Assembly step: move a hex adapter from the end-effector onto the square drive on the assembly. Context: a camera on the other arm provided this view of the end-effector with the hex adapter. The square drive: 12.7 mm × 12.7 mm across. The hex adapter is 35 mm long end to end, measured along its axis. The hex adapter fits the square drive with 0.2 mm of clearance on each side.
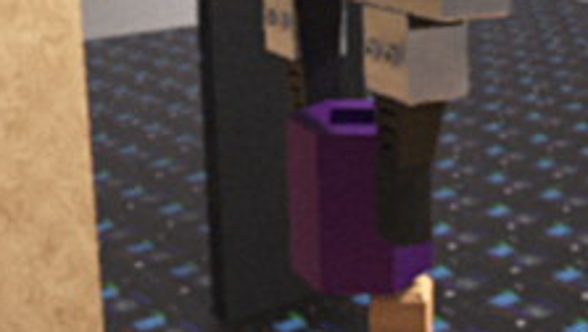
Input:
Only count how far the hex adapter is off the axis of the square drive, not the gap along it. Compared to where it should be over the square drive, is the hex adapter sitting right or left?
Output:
left
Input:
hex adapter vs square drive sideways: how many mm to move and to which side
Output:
8.5 mm, right
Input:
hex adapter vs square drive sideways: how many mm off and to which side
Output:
8.5 mm, left
